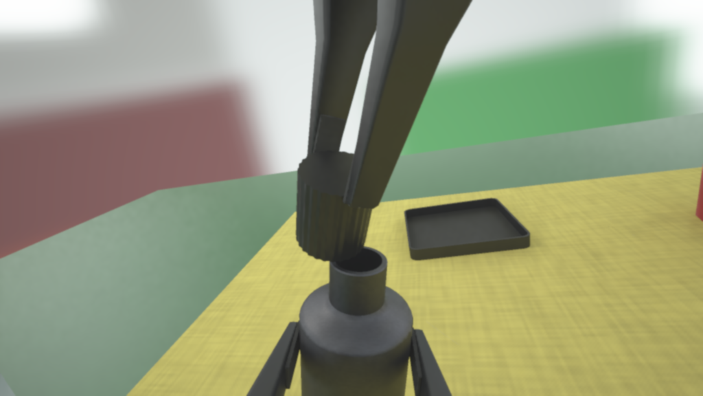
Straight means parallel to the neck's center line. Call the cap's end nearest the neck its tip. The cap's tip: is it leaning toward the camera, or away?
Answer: away
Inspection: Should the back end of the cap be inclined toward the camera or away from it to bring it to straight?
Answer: The back end should be inclined 17.9° away from the camera.
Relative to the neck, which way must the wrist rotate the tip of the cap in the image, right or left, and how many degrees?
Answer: Right, 5.3 degrees
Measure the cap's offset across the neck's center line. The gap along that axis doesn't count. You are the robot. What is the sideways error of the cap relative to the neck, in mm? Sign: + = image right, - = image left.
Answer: -10.1 mm
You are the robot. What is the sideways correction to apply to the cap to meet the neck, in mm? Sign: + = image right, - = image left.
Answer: +10.1 mm
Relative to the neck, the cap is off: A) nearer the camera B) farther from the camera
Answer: B
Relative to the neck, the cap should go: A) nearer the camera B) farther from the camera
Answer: A
